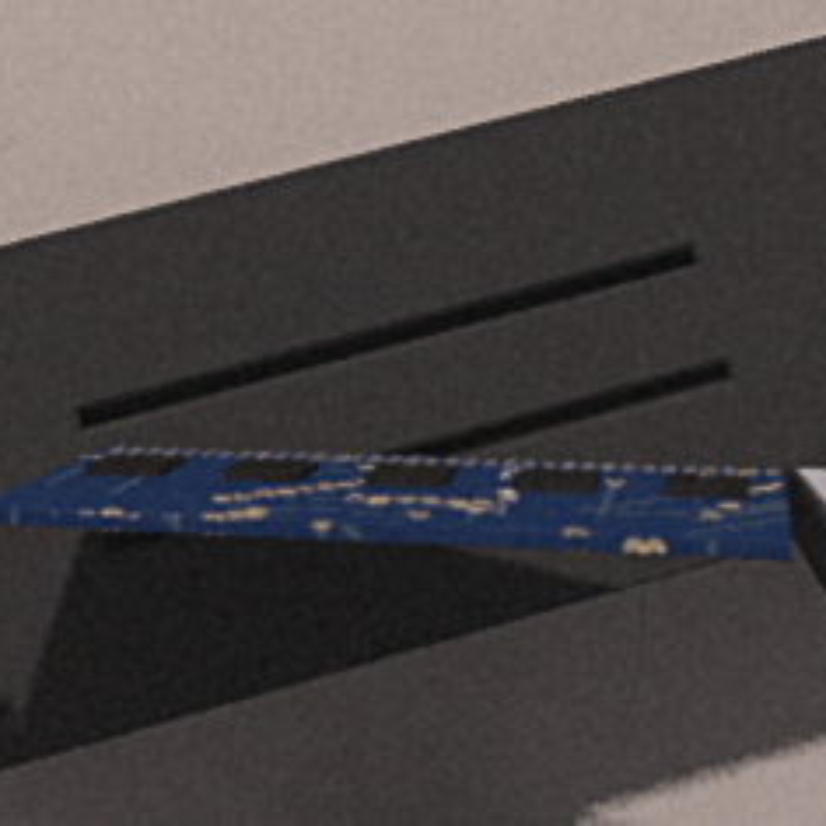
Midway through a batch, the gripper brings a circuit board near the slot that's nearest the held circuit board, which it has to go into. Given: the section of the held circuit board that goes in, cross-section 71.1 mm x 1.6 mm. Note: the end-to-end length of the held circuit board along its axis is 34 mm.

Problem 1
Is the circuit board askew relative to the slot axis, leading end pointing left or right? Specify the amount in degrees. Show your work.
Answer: Leading end at [431, 465]
30 mm back along its center line: [370, 523]
If it were straight, that would be at [460, 494]
The difference has a component of 89.8 px left
At about 11.49 px/mm, that's 89.8 / 11.49 = 7.8 mm
Its back end leans asin(7.8 / 30) = 15° that way, so its leading end points right
Answer: 15° right

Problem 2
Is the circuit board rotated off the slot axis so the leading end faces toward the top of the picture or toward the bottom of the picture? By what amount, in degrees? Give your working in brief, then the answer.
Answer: Leading end at [431, 465]
30 mm back along its center line: [370, 523]
If it were straight, that would be at [460, 494]
The difference has a component of 30.2 px toward the bottom of the picture
At about 12.25 px/mm, that's 30.2 / 12.25 = 2.5 mm
Its back end leans asin(2.5 / 30) = 5° that way, so its leading end points toward the top of the picture
Answer: 5° up

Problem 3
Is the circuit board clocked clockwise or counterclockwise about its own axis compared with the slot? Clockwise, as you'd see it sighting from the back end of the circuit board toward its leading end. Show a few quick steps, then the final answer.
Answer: Across its leading end, its midline runs from [431, 457] to [431, 473]
Matched to the slot, that would run from [429, 457] to [433, 473]
So it's rolled about 15° clockwise
Answer: Clockwise
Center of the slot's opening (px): [423, 456]
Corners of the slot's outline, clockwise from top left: [111, 532], [718, 364], [723, 382], [115, 551]
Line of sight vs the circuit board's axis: 14°
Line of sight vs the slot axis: 6°
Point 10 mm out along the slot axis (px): [431, 463]
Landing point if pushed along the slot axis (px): [423, 457]
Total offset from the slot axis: 0.1 mm
